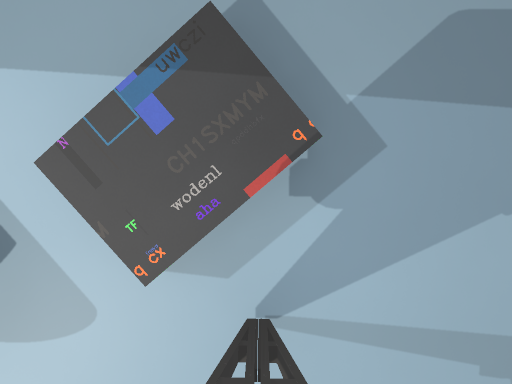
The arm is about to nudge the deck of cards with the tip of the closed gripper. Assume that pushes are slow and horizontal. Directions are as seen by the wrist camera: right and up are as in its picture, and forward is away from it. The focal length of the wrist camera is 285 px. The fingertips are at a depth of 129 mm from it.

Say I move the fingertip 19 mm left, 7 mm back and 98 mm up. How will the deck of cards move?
It slides, and turns counterclockwise by about 30° (seen from above).

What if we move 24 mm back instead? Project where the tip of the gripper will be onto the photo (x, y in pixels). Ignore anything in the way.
(258, 354)
